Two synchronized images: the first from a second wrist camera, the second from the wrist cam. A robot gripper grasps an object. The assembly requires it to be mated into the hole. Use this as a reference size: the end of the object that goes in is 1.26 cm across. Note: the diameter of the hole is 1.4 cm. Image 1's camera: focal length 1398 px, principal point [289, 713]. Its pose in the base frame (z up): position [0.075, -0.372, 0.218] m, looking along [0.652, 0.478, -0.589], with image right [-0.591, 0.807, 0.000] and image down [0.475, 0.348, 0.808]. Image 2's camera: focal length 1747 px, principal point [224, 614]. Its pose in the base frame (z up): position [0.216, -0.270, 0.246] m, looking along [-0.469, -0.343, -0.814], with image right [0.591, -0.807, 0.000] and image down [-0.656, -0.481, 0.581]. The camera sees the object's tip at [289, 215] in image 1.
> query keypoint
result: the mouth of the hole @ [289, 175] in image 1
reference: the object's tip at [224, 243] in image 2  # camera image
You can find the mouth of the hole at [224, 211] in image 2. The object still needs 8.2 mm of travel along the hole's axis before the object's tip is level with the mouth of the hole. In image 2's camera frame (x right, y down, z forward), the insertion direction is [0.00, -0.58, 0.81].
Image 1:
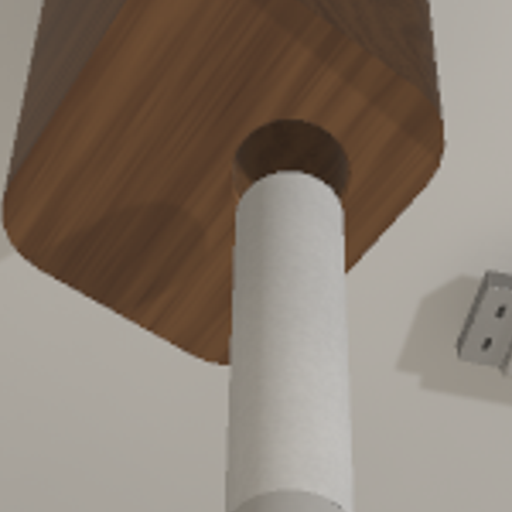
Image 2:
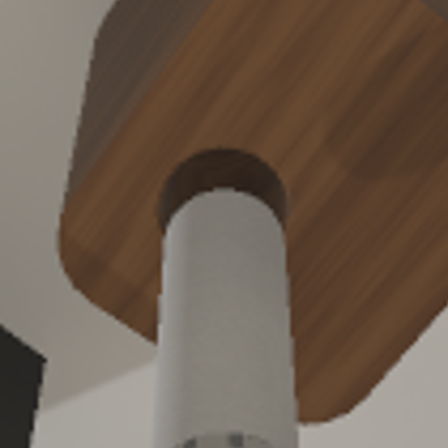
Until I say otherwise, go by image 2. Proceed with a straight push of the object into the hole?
Yes. It's lined up and straight, so guide it straight in.
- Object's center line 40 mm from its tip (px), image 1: [289, 452]
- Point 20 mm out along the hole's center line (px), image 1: [289, 278]
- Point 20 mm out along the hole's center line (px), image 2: [224, 290]
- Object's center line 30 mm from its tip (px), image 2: [224, 376]
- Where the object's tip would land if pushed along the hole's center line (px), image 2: [224, 212]
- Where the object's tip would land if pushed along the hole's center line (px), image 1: [289, 174]
